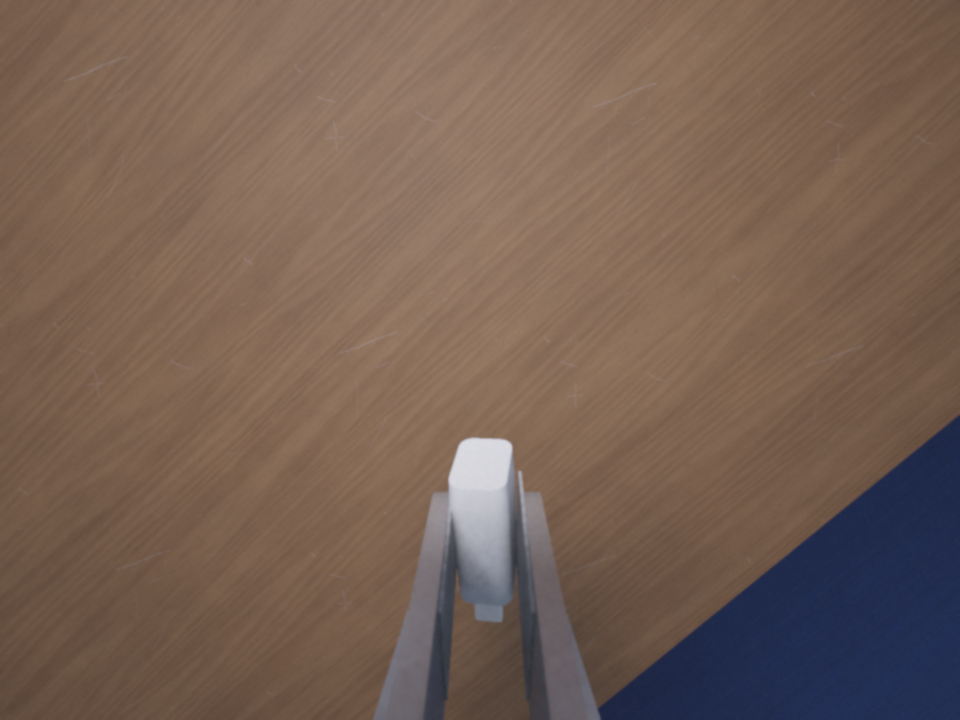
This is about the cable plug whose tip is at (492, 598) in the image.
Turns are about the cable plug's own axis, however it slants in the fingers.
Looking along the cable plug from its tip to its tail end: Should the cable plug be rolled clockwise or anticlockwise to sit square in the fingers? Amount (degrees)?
8° clockwise

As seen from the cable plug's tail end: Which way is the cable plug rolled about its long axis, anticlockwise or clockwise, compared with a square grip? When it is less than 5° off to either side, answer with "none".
Clockwise
